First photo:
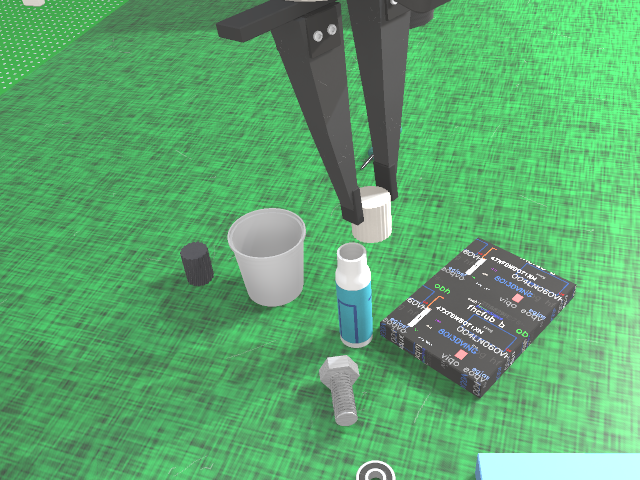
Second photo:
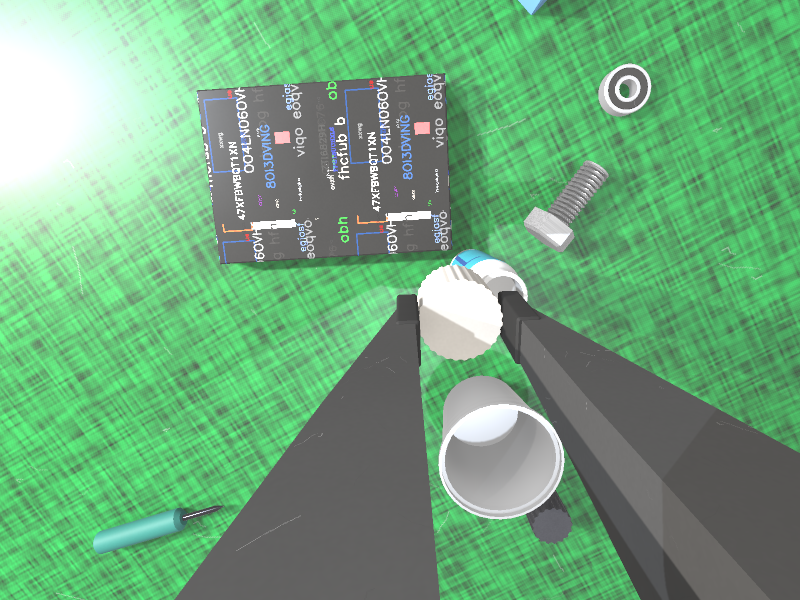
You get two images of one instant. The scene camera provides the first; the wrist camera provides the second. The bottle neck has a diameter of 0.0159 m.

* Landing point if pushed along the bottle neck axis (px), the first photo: (372, 237)
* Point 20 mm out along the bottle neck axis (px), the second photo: (518, 310)

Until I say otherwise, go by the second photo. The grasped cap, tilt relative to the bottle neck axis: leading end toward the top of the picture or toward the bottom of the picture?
Up

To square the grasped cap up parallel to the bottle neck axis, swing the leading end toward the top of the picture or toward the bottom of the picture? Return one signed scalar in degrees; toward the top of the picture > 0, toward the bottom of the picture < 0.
-3.1
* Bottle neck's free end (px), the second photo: (502, 296)
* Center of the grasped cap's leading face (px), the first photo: (371, 231)
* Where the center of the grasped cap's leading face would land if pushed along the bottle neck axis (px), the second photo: (451, 297)
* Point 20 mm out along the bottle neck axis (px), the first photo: (349, 222)
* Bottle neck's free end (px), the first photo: (351, 251)
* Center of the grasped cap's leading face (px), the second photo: (452, 299)
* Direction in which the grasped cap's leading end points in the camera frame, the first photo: [0.10, 0.79, 0.60]
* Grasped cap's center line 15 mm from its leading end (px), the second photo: (457, 313)
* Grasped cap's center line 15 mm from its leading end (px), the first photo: (370, 208)

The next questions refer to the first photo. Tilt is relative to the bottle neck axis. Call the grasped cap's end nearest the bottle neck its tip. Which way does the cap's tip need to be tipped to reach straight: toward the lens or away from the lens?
Away from the lens, by 3.1°.

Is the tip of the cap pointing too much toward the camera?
Yes
